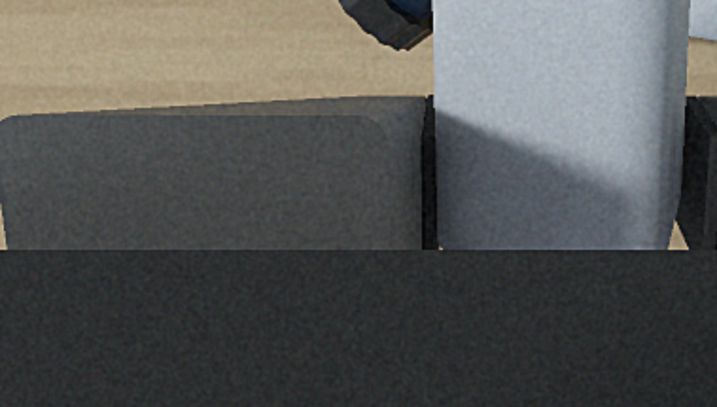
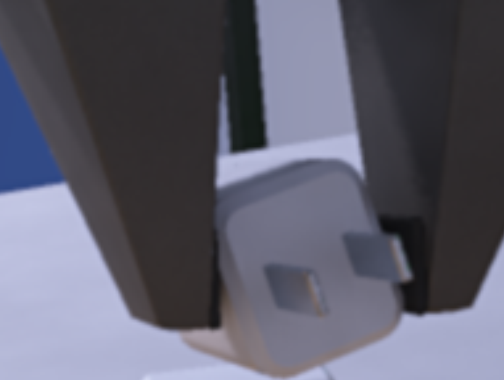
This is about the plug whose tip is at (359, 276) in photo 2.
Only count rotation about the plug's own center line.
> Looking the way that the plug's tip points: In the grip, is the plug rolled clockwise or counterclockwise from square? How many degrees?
18 degrees clockwise
